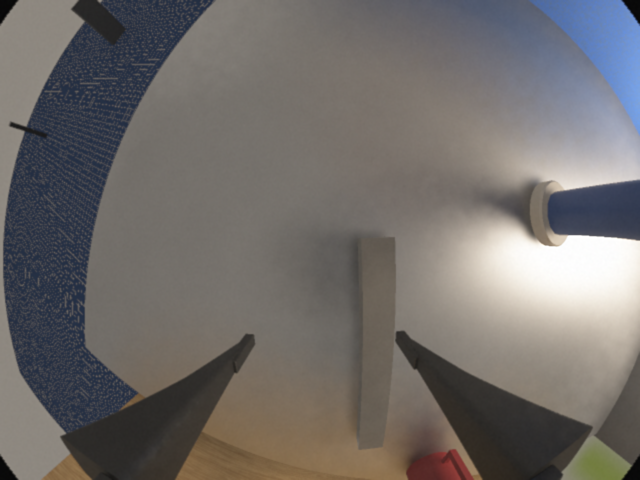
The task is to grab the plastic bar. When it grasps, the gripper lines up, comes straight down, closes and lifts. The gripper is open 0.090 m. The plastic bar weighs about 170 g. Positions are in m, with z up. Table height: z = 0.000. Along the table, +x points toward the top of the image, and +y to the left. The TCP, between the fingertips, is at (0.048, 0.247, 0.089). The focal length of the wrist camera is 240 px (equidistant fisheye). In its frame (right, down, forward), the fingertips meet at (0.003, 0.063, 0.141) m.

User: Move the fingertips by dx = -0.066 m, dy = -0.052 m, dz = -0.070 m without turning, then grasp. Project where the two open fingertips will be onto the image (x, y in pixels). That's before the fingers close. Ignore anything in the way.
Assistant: (331, 370) and (417, 362)

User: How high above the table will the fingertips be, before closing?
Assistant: 0.019 m

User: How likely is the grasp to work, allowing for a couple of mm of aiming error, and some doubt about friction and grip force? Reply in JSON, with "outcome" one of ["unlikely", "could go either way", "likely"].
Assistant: {"outcome": "likely"}

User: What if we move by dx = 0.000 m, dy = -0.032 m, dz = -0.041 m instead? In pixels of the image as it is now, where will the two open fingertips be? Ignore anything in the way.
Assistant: (307, 319) and (417, 313)

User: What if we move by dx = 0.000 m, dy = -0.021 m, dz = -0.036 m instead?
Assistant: (293, 321) and (407, 316)

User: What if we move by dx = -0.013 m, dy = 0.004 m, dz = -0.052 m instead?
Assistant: (267, 327) and (372, 325)

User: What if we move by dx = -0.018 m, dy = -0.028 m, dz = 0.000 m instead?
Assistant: (299, 365) and (430, 355)
